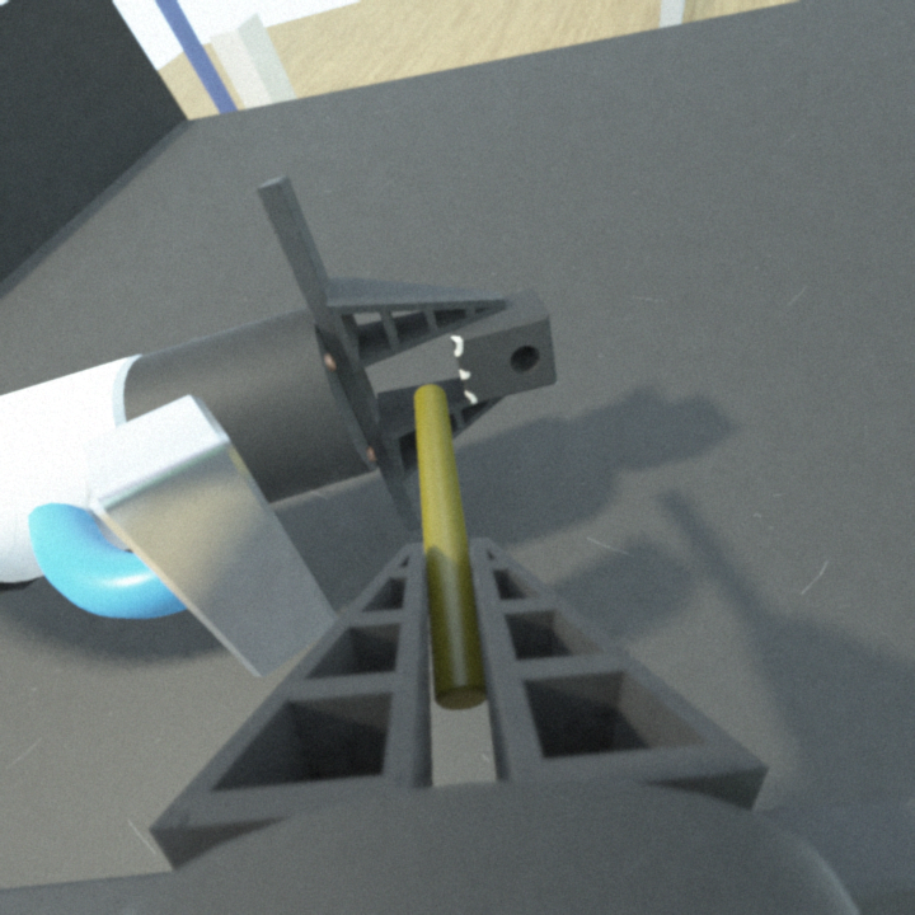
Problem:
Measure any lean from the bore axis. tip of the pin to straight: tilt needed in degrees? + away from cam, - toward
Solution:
+5.6°

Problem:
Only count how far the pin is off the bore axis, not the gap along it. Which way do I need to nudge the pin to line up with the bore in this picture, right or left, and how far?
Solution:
Right, 29.5 mm
